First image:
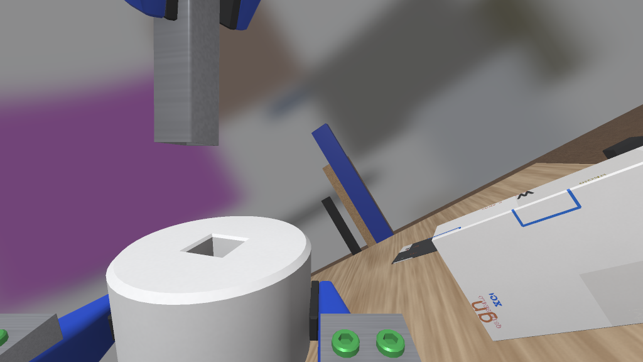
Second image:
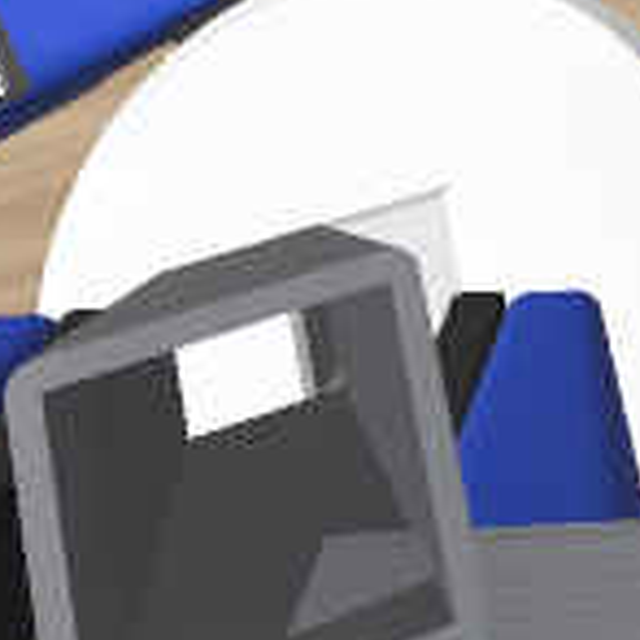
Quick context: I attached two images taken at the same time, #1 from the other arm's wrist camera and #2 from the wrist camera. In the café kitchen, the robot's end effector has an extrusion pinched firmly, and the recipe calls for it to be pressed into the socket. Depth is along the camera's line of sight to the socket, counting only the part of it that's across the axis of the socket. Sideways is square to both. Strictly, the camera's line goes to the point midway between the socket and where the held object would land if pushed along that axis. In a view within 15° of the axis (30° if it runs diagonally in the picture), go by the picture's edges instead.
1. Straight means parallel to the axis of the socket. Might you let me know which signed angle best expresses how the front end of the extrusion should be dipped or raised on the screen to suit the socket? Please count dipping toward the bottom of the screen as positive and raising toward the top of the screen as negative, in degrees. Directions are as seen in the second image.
-3.2°
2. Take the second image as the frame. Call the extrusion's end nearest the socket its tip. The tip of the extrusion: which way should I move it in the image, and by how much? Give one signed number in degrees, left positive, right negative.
-6.6°
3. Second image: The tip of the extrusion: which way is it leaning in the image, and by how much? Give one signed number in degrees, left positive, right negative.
6.6°
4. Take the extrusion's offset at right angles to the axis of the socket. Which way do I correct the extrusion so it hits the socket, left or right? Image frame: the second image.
right
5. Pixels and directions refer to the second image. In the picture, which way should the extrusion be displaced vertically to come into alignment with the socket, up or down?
Down
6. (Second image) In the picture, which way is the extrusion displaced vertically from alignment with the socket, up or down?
Up
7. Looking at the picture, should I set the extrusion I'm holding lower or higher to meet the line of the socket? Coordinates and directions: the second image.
lower
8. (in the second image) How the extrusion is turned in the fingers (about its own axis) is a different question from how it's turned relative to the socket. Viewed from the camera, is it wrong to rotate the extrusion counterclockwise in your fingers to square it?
Yes
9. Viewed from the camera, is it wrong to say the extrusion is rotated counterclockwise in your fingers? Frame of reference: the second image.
No
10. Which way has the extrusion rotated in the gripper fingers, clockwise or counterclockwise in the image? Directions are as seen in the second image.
Counterclockwise
